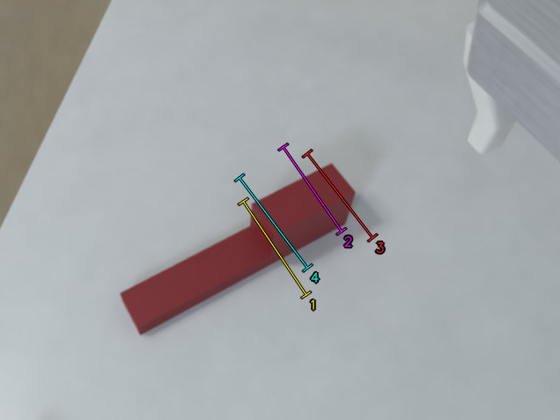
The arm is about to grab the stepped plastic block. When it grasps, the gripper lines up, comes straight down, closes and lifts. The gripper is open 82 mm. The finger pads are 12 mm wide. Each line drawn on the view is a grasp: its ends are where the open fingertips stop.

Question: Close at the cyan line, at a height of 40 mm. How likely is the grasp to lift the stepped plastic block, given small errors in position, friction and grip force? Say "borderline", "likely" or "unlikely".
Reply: likely
